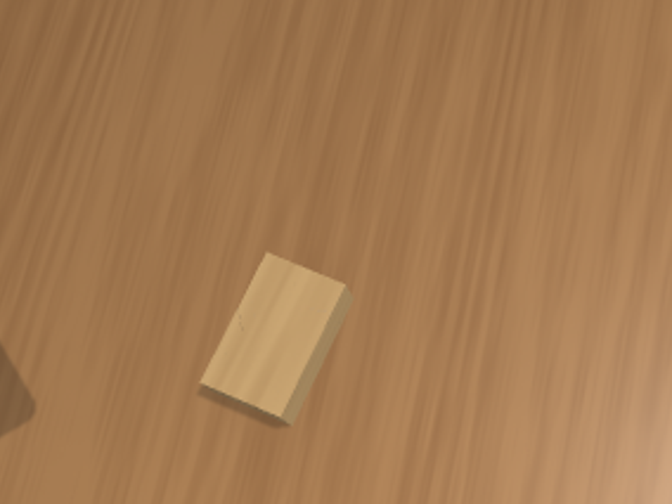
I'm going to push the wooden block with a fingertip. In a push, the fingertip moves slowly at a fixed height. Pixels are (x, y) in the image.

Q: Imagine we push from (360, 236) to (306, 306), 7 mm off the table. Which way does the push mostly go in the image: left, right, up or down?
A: down

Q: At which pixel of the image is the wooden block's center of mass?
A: (279, 339)

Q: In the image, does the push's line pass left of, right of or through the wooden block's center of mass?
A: Through it

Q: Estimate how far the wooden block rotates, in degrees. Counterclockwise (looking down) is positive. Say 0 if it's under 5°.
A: 0
